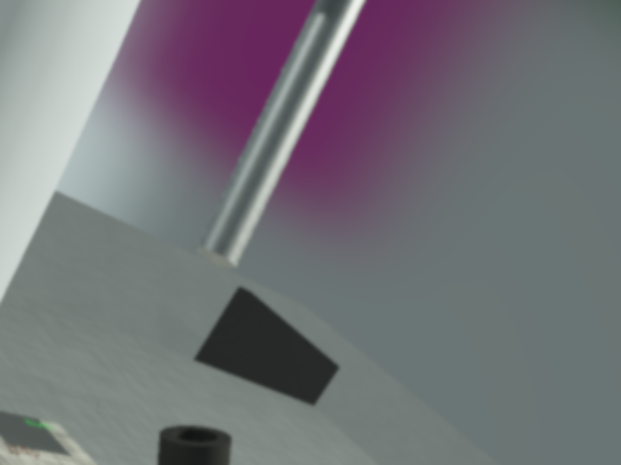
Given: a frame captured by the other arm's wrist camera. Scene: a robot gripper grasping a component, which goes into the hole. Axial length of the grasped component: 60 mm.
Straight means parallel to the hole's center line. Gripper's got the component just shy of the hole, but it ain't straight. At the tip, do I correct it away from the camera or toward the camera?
Away
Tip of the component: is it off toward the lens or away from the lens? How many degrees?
Toward the lens, 22°
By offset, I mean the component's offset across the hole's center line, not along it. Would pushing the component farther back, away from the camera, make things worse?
Yes
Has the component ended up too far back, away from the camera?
Yes
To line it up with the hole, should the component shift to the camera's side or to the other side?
the camera's side
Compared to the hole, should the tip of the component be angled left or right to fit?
Right.
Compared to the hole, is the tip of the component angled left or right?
Left.
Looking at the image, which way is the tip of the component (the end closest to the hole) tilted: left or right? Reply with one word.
left
